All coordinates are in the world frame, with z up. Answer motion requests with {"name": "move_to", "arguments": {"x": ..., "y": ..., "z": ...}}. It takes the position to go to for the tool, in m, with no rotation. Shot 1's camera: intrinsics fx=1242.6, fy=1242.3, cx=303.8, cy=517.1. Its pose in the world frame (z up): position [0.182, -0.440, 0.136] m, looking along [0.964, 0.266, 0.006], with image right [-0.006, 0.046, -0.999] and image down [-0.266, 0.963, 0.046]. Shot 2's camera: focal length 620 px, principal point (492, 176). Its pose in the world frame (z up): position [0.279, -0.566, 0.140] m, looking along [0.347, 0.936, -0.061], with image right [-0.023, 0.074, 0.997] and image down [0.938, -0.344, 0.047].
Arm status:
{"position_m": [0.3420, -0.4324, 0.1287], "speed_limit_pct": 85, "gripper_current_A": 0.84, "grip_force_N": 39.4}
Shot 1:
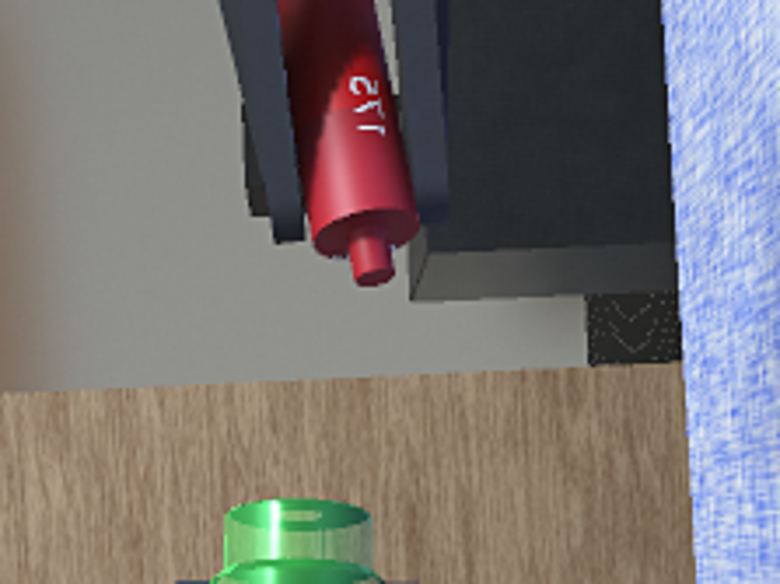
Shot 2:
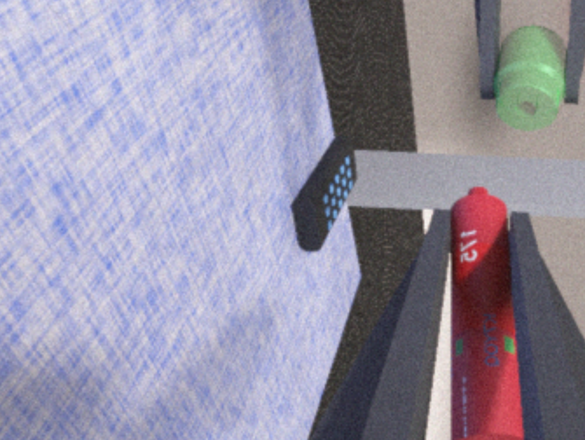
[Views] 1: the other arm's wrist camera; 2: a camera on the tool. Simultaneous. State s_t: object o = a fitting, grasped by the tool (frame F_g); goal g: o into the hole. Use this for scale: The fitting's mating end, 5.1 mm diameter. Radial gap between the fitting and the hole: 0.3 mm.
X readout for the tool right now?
0.3420

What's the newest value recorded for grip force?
39.4 N
